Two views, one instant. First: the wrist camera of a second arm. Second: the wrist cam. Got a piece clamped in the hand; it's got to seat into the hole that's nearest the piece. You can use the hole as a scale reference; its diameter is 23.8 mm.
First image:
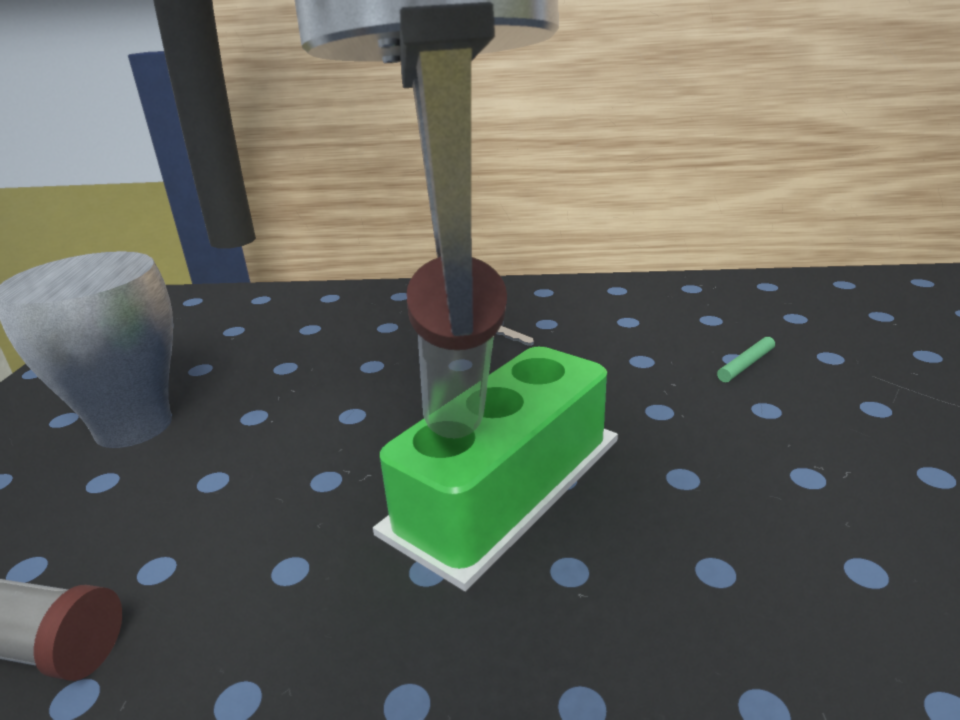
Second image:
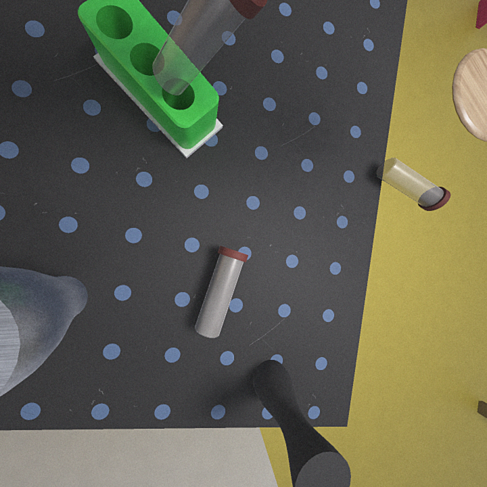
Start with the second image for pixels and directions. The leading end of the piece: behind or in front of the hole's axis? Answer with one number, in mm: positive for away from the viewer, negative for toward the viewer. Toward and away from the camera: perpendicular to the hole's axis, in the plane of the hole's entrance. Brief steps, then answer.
The second image: tip at (168, 78), hole at (178, 94)
The first image: tip at (453, 411), hole at (444, 438)
Let g be the gap along the axis, d the offset away from the second image's camera, and s the offset to the right in the second image
s ≈ -4.9 mm
In the second image it looks 9.2 mm out along the axis: 0.59 g + 0.81 d + 0.02 s = 9.2
In the first image it looks 10.1 mm out along the axis: 0.82 g + 0.11 d - 0.57 s = 10.1
Solving: g = 8.2 mm, d = 5.5 mm
Final answer: 5.5

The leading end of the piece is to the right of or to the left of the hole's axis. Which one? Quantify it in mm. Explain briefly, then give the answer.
Tip at (168, 78), hole at (178, 94)
Gap along the axis ≈ 8.2 mm
Pushed straight in, it lands at (170, 86)
Its miss has a component of 6.8 px to the left
Scale that way ≈ 1.38 px/mm
Offset = 6.8 / 1.38 = 4.9 mm
Final answer: 4.9 mm left

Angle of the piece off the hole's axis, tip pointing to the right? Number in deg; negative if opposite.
-32
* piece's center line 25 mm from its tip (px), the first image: (454, 380)
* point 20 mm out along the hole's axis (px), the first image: (439, 393)
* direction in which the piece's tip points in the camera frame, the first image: [-0.05, 0.49, 0.87]
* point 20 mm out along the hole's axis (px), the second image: (175, 71)
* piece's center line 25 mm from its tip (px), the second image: (186, 52)
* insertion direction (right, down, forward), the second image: [-0.19, 0.01, 0.98]
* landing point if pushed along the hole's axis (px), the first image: (454, 428)
